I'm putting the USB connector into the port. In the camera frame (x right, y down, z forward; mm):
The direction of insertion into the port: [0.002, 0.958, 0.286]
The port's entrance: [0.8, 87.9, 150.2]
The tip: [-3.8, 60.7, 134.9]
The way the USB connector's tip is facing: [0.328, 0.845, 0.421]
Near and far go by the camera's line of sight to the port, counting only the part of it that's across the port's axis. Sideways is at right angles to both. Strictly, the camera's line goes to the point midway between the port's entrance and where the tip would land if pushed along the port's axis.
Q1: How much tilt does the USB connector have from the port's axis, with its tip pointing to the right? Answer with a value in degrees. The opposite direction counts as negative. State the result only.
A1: +19

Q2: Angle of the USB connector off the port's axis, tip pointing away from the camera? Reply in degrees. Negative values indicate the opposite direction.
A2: +10

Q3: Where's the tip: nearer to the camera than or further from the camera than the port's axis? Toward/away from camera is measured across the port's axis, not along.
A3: nearer

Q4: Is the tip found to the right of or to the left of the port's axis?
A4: left
